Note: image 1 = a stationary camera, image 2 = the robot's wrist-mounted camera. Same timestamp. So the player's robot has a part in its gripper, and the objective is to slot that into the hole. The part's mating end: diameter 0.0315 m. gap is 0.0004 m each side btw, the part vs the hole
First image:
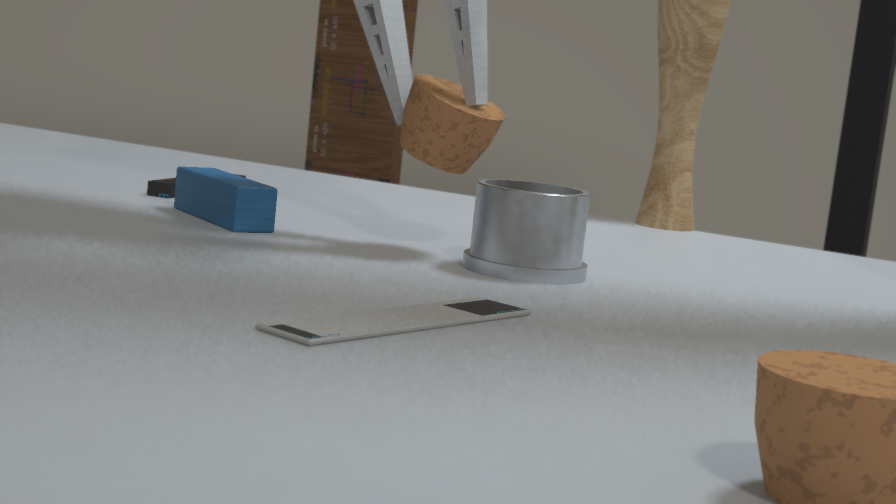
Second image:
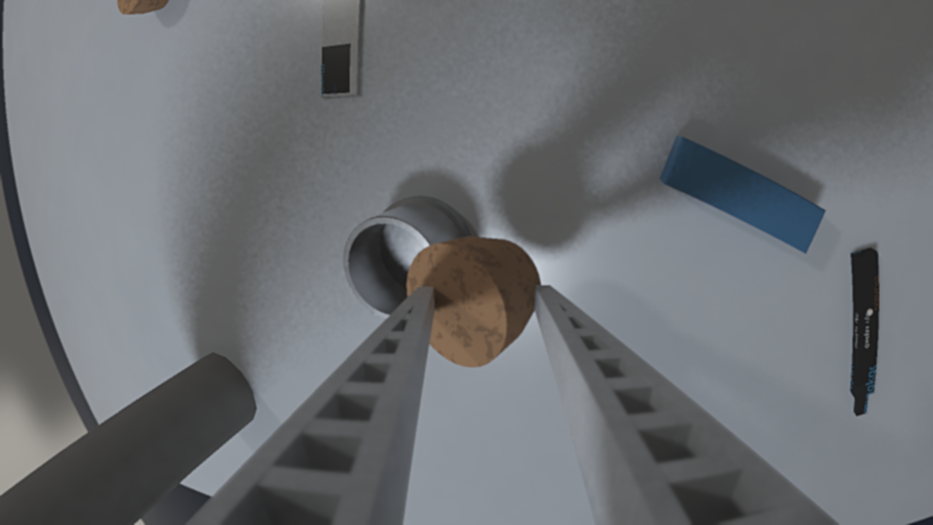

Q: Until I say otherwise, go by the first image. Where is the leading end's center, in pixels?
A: (433, 156)

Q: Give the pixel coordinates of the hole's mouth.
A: (533, 186)

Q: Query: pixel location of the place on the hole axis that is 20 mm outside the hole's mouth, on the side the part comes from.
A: (540, 125)

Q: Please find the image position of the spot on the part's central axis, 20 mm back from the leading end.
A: (456, 104)

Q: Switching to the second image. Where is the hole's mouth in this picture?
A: (388, 271)

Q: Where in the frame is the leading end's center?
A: (504, 280)

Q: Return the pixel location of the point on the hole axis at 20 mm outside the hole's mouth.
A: (356, 292)

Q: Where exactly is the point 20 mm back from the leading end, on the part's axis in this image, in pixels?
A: (459, 304)

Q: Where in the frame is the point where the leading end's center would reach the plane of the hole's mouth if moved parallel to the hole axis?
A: (508, 275)

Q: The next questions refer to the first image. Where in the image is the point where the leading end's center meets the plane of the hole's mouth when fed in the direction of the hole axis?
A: (431, 169)

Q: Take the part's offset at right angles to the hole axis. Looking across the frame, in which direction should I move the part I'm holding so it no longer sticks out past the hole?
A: To the right.

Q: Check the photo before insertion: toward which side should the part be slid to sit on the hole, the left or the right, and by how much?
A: The right, 34 mm

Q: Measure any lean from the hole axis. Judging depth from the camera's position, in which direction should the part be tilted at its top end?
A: Away from the camera's position

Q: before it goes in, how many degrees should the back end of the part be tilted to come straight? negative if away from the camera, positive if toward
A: -11.0°

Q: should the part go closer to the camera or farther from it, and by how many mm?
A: closer to the camera, 21 mm

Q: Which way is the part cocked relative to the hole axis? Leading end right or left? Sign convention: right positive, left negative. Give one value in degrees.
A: -18.1

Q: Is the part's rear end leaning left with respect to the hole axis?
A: No

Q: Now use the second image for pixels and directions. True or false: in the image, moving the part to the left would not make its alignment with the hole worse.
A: True

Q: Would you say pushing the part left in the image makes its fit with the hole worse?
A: No
